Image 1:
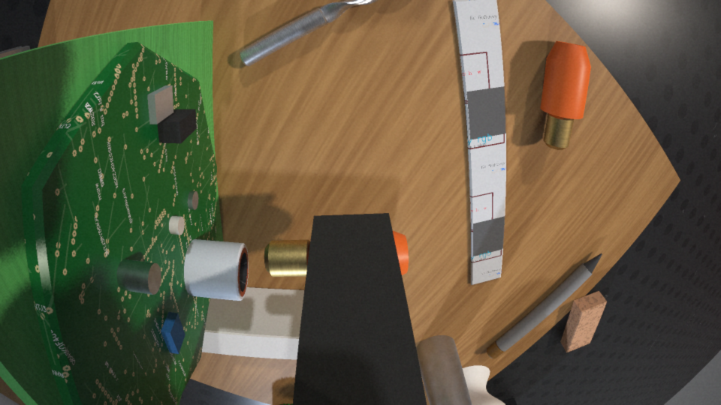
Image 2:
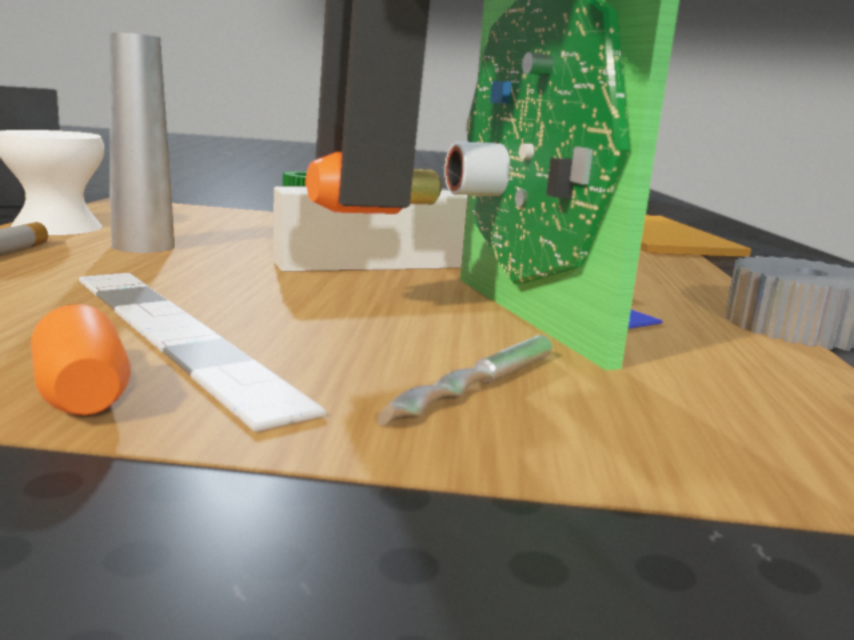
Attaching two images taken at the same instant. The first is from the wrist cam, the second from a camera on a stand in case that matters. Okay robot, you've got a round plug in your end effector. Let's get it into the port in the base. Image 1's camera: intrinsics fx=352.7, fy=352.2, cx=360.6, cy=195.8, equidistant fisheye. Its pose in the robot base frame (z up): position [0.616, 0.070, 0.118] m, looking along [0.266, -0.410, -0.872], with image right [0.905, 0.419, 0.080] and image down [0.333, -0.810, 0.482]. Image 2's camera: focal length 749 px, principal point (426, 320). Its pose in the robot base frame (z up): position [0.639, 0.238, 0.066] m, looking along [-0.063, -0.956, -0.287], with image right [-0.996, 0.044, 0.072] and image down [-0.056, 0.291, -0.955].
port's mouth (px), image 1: (243, 272)
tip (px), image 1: (267, 258)
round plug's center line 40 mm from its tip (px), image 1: (404, 254)
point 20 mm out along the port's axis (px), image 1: (313, 276)
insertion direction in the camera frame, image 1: [-0.99, -0.06, -0.12]
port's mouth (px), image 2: (454, 168)
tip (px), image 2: (435, 187)
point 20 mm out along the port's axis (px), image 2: (393, 166)
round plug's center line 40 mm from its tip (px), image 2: (313, 181)
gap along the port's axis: 6 mm
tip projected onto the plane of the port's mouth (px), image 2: (453, 188)
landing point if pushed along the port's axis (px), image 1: (247, 257)
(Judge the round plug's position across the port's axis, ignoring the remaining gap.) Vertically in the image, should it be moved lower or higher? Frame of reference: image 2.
Higher
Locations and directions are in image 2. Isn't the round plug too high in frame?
No
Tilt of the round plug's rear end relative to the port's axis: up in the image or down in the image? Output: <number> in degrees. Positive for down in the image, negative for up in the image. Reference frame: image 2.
-1
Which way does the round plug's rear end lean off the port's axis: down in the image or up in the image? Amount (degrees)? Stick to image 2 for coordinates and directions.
up, 1°
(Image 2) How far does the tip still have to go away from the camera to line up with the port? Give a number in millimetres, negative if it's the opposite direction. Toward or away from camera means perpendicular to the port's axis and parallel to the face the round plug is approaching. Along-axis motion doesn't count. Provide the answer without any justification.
0
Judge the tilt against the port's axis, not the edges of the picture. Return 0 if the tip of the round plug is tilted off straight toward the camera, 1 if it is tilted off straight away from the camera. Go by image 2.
1
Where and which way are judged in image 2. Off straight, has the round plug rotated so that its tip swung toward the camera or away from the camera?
Away from the camera
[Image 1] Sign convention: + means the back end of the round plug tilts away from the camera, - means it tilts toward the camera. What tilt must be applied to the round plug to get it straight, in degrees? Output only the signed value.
+6
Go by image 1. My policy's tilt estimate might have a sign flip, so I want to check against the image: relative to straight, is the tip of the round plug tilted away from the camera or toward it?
The tip is tilted away from the camera.
